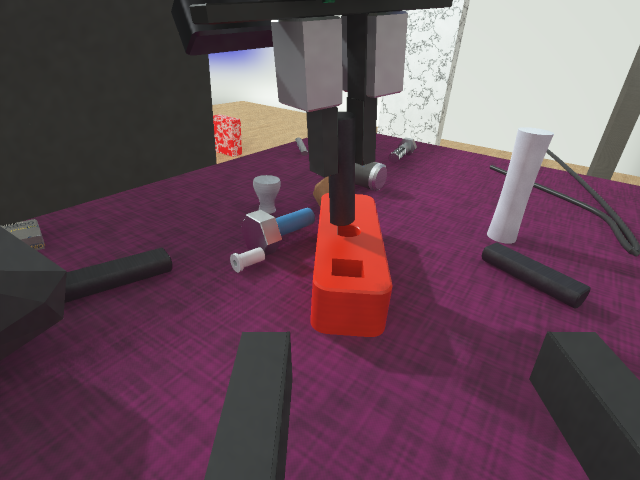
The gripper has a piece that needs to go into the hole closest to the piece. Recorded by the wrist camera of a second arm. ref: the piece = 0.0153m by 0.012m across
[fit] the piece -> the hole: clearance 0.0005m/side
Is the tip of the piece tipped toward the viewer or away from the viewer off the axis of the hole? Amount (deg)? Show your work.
Tip at (341, 220)
50 mm back along its center line: (340, 132)
If it were straight, that would be at (349, 131)
The difference has a component of 1.5 px toward the viewer
At about 0.46 px/mm, that's 1.5 / 0.46 = 3.3 mm
Its top leans asin(3.3 / 50) = 4° that way, so its tip points away from the viewer
Answer: away, 4°
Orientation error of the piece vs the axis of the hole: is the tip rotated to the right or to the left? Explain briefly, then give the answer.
Tip at (341, 220)
50 mm back along its center line: (340, 132)
If it were straight, that would be at (349, 131)
The difference has a component of 9.4 px to the left
At about 1.99 px/mm, that's 9.4 / 1.99 = 4.7 mm
Its top leans asin(4.7 / 50) = 5° that way, so its tip points to the right
Answer: right
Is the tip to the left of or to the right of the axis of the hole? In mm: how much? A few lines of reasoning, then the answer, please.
Tip at (341, 220), hole at (346, 229)
Gap along the axis ≈ 7.0 mm
Pushed straight in, it lands at (340, 231)
Its miss has a component of 5.9 px to the left
Scale that way ≈ 1.73 px/mm
Offset = 5.9 / 1.73 = 3.4 mm
Answer: left, 3.4 mm
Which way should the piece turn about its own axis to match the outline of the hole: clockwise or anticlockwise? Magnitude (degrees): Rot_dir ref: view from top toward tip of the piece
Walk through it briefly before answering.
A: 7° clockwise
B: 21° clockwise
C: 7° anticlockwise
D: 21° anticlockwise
Across its tip, its midline runs from (332, 218) to (350, 221)
Matched to the hole, that would run from (332, 220) to (350, 219)
So it's rolled about 21° clockwise
Answer: D
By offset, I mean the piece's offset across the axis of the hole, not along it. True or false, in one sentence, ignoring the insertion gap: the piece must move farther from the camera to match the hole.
True, it must move farther from the camera.
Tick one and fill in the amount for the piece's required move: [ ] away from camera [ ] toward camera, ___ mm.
Away from camera, 2.0 mm
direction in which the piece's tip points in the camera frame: [0.04, 0.85, 0.53]
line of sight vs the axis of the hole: 63°
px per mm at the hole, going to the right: 1.7
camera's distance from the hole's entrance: 22.2 cm
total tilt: 7°
